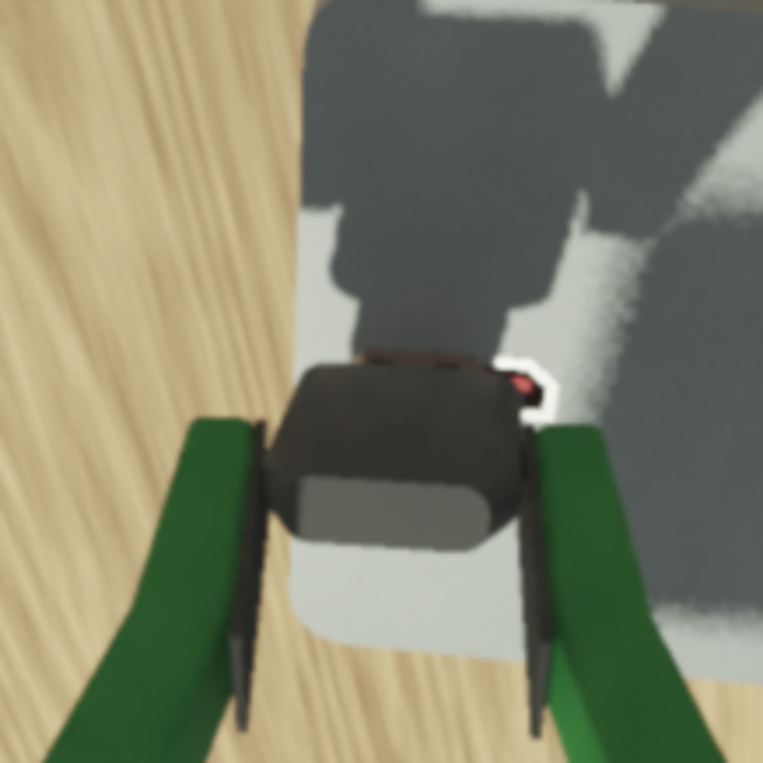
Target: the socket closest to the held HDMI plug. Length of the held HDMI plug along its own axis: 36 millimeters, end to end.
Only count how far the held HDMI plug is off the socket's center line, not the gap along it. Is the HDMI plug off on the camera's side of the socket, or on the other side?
the camera's side
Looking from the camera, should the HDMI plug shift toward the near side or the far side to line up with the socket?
Far side
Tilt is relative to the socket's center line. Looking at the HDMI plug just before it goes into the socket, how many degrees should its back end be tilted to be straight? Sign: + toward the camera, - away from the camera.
-18°
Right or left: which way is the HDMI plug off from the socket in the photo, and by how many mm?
Left, 6 mm
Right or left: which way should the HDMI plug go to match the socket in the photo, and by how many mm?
Right, 6 mm
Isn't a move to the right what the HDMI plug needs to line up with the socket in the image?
Yes
